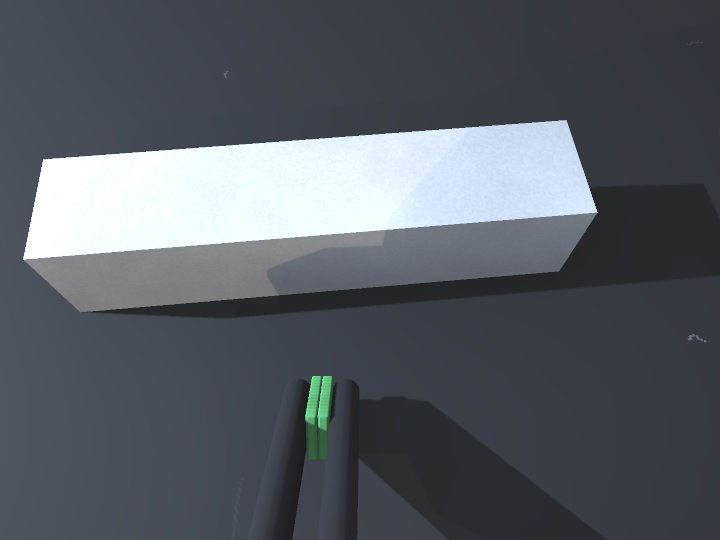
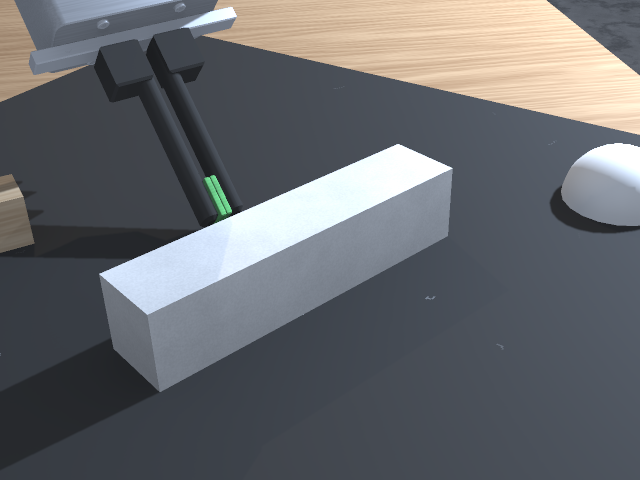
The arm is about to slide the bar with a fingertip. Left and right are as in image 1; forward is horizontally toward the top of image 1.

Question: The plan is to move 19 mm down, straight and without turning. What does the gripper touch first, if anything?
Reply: The table
